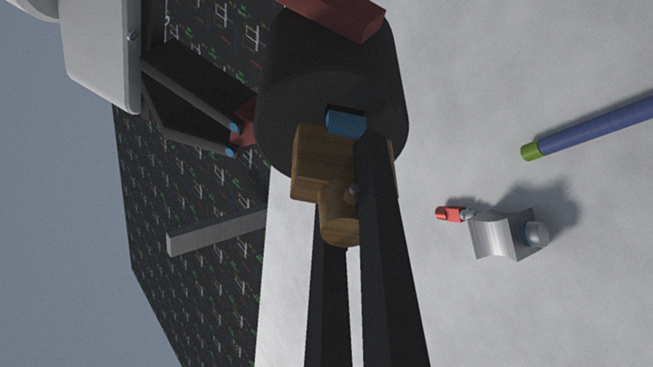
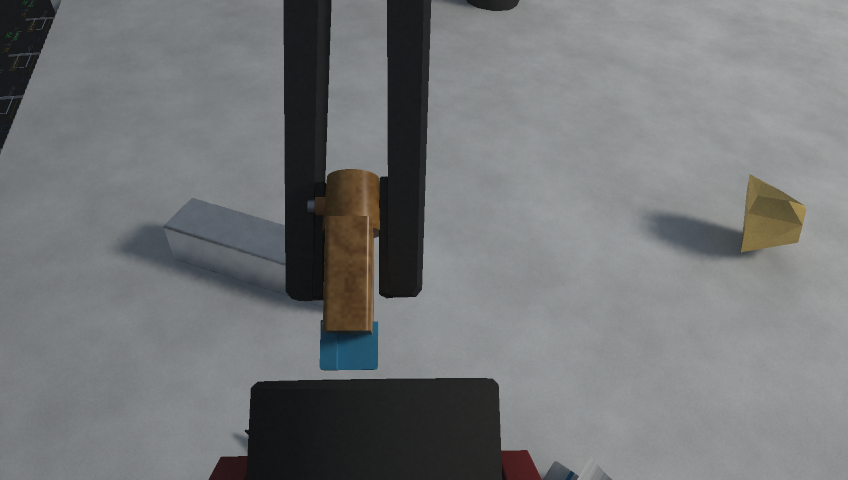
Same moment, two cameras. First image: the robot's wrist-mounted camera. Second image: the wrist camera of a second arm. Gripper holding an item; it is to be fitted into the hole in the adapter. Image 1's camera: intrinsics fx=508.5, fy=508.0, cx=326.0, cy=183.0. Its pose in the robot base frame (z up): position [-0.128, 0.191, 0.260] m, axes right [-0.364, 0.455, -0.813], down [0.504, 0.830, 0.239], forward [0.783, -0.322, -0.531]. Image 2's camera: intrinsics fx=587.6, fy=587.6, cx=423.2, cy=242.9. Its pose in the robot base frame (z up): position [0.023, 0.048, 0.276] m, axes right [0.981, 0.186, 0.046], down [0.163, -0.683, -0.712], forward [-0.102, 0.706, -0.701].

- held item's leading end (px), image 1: (342, 127)
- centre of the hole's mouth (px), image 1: (341, 122)
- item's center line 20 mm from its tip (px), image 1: (343, 167)
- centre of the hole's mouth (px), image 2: (350, 380)
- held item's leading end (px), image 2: (350, 369)
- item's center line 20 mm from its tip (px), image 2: (351, 284)
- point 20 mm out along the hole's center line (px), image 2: (351, 294)
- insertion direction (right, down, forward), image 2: [0.01, 0.98, -0.22]
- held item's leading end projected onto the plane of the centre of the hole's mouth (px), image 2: (350, 380)
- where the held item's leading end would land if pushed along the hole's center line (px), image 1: (341, 122)

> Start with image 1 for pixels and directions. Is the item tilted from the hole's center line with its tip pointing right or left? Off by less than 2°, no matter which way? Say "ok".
ok
